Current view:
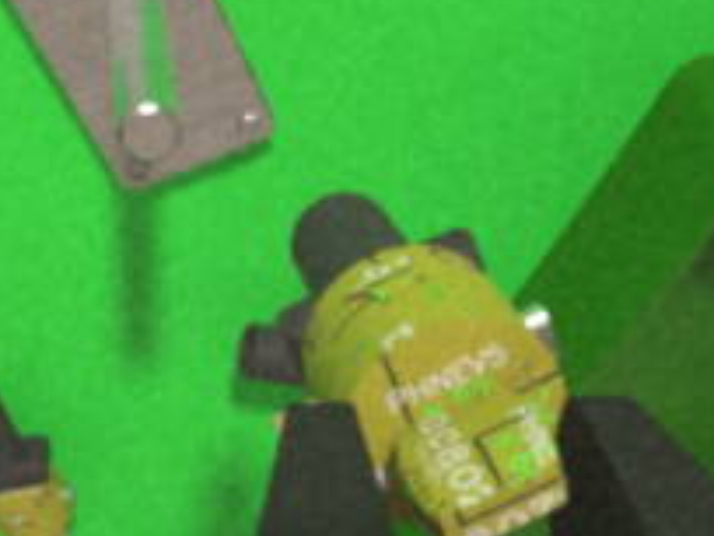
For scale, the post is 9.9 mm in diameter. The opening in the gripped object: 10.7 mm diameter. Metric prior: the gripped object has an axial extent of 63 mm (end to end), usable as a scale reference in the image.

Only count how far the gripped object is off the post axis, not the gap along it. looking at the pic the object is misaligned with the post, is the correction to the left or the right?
to the left
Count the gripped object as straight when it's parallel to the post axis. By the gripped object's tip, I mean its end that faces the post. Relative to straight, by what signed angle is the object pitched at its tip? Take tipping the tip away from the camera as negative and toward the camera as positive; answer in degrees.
-17°
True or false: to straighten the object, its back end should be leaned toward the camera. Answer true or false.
false
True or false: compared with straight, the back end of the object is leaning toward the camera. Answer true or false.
true
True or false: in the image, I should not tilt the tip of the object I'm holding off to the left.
True
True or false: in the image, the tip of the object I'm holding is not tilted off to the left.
False
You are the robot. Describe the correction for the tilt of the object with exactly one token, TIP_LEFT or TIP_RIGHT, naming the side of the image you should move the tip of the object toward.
TIP_RIGHT
